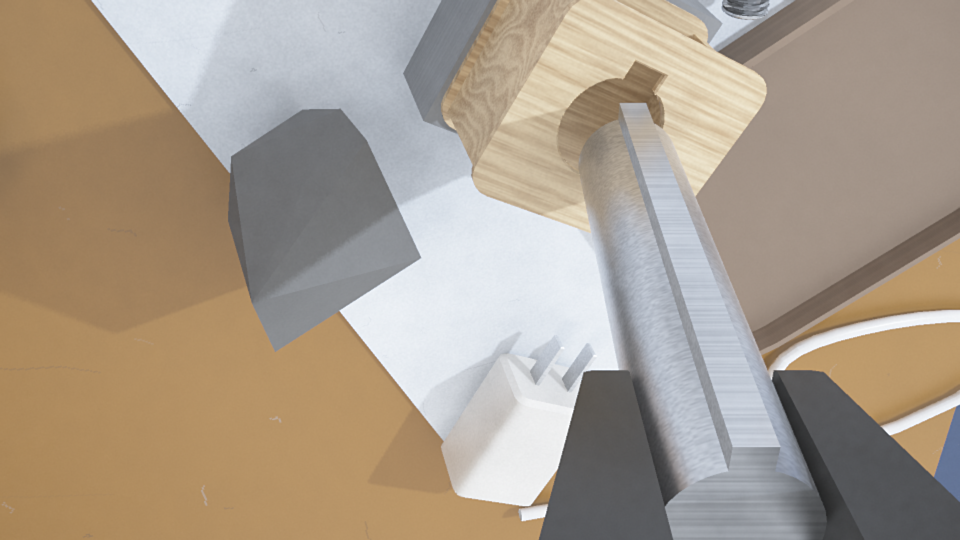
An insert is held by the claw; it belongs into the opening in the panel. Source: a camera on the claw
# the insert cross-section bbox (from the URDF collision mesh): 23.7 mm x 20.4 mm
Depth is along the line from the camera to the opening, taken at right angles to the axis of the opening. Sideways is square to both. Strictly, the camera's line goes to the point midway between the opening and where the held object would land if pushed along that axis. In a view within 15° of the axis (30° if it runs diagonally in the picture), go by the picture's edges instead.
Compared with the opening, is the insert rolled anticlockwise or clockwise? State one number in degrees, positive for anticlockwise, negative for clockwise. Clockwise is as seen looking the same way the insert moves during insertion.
29
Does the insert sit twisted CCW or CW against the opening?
It sits twisted 29° CCW.
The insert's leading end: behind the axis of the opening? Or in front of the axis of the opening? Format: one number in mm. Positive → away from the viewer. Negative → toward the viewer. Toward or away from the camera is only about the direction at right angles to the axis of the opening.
5.1
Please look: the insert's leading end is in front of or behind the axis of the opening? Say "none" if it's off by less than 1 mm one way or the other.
behind
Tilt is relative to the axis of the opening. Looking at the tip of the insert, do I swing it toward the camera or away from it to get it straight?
Toward
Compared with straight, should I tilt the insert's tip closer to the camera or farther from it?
Closer to the camera.
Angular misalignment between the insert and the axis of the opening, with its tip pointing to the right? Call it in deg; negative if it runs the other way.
8
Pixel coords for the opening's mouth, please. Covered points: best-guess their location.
[611, 129]
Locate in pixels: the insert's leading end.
[627, 163]
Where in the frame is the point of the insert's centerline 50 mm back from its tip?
[667, 295]
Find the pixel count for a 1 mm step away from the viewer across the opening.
3.8
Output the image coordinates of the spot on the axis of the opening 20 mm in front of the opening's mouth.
[647, 179]
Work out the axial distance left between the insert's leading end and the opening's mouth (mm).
6.1 mm
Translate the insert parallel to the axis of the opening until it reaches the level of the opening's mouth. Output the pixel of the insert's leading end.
[616, 148]
